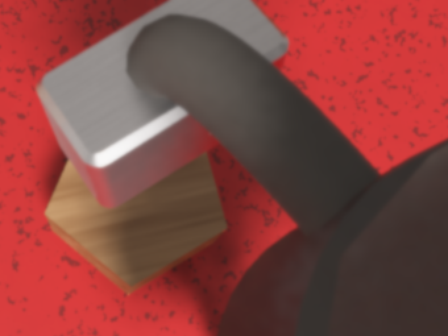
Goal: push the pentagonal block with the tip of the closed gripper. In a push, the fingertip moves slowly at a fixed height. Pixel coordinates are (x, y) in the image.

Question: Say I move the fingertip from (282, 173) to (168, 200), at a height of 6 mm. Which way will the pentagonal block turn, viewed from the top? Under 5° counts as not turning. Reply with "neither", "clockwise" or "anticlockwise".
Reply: neither
